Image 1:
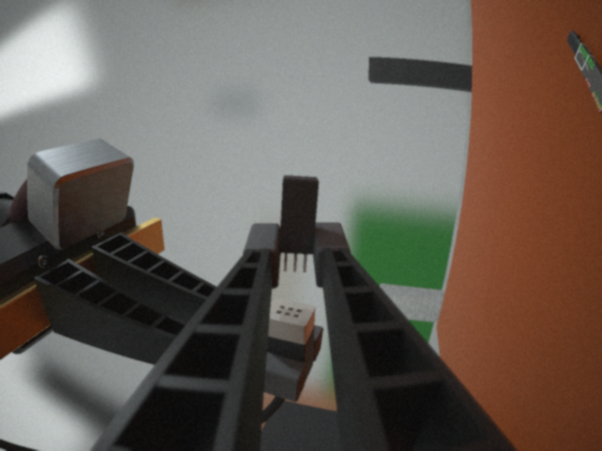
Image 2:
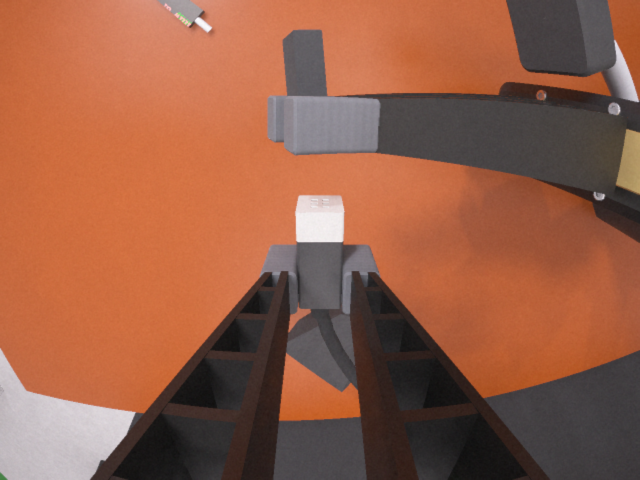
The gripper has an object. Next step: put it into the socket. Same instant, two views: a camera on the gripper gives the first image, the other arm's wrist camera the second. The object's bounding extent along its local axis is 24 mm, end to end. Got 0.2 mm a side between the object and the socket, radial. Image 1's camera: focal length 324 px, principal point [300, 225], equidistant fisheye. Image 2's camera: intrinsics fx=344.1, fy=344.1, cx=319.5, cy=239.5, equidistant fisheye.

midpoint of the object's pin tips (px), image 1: [294, 269]
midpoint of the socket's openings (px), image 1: [289, 311]
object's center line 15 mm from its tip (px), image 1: [298, 214]
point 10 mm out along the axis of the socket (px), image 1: [289, 280]
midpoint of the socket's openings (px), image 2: [320, 203]
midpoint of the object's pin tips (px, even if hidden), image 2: [310, 146]
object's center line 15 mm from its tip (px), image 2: [304, 76]
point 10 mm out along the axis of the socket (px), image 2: [320, 158]
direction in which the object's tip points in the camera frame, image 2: [0.08, 0.93, 0.37]
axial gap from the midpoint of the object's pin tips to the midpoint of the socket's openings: 13 mm
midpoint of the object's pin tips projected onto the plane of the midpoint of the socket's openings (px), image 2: [311, 202]
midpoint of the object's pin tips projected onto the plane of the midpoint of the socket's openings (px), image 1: [294, 308]
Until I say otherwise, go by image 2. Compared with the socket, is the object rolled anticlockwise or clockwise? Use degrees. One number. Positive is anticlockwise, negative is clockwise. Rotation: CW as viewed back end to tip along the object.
20
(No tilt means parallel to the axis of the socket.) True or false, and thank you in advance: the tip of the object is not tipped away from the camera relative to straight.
True
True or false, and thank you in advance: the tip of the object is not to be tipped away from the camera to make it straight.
False
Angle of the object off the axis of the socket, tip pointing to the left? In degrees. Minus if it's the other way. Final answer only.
-4
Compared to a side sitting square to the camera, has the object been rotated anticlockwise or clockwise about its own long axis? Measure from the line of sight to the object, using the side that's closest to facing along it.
anticlockwise
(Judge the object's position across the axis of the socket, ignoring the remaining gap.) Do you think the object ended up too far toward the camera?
No
